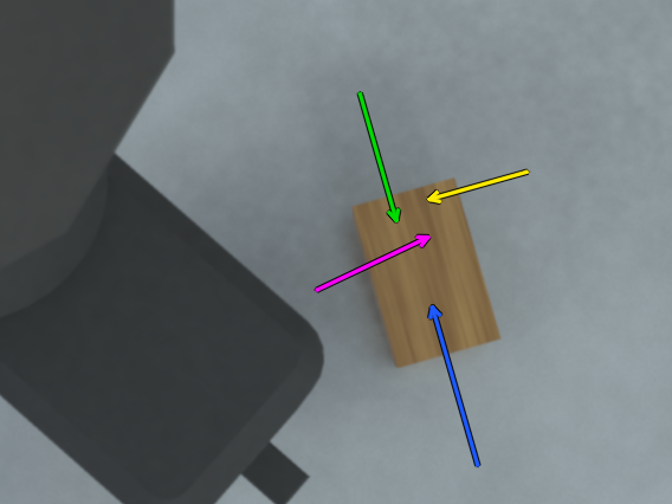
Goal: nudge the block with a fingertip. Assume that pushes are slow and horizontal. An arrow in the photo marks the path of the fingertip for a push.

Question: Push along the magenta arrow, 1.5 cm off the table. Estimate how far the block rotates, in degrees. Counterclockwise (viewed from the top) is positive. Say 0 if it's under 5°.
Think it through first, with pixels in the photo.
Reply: The push goes from (317, 289) to (427, 237).
In the photo, it goes mostly right.
The center of mass is at (423, 276).
The push's line passes above the center of mass.
Pushing right, above the center of mass, turns it clockwise.
Answer: -51
